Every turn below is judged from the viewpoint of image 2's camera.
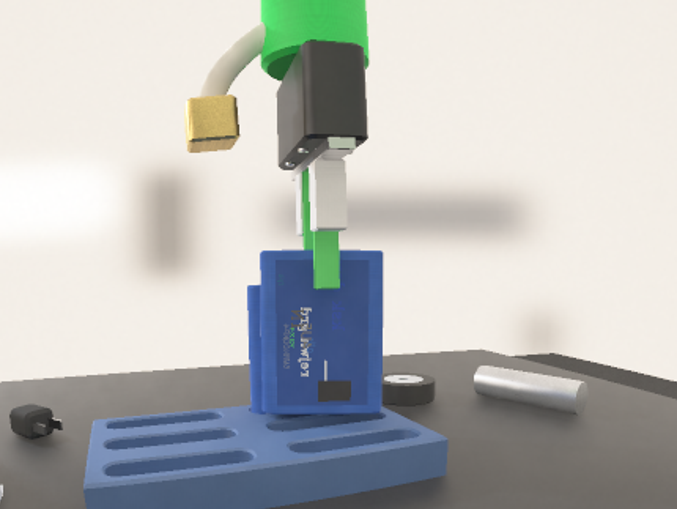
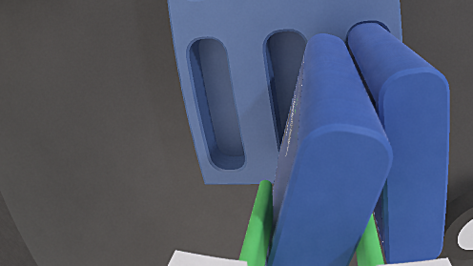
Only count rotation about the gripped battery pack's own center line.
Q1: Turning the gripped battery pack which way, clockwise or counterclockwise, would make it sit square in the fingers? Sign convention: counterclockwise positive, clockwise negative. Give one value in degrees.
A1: 12
